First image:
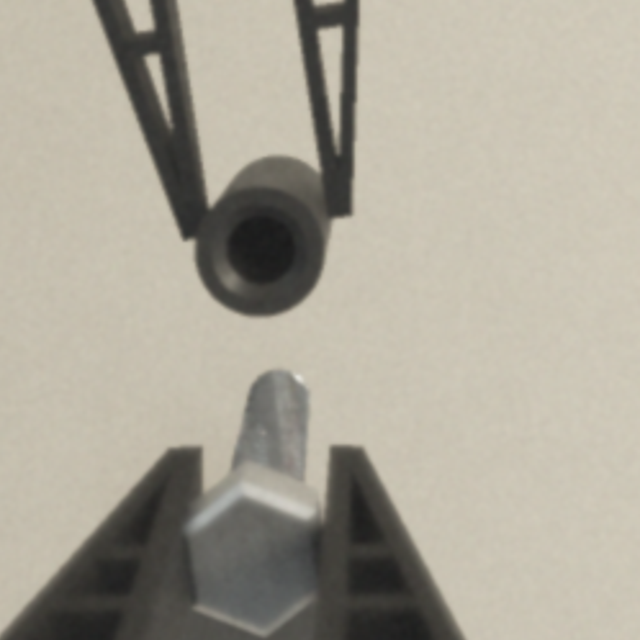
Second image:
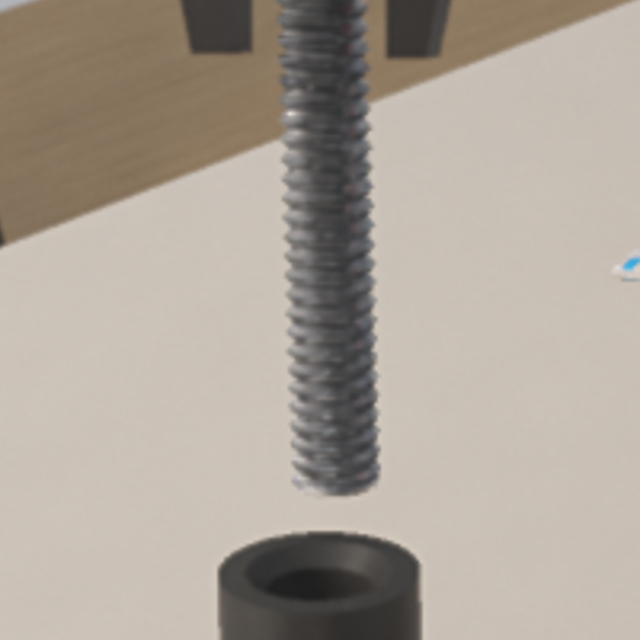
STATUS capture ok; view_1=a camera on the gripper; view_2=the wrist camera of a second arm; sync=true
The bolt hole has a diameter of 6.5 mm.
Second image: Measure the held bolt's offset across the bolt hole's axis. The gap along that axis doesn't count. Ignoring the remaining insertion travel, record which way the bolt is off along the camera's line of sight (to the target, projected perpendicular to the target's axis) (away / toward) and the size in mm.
Away, 13.7 mm
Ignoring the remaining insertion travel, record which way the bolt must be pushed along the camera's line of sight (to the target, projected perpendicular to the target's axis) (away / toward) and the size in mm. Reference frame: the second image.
Toward, 13.7 mm
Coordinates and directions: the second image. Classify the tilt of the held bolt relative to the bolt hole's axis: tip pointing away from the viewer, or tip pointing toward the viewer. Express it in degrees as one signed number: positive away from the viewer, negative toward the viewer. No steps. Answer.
-1
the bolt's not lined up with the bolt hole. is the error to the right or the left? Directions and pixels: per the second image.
to the right
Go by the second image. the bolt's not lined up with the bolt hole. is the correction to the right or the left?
to the left
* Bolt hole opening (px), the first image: (259, 252)
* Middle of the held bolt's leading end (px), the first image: (279, 399)
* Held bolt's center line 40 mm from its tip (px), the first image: (256, 544)
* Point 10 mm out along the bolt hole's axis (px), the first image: (251, 269)
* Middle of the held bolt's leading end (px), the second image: (336, 483)
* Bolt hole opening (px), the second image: (319, 570)
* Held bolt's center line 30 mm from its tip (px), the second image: (322, 31)
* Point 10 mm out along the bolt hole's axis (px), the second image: (316, 412)
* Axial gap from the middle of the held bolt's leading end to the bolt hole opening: 0.2 mm
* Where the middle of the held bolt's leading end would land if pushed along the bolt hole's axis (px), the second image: (336, 486)
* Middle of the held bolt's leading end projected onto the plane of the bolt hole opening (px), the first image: (279, 398)
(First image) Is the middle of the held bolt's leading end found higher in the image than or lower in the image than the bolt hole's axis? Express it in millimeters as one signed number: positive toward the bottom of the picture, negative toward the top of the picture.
13.6
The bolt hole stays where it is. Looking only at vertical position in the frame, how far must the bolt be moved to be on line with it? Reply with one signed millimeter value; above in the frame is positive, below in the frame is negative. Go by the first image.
+13.6 mm
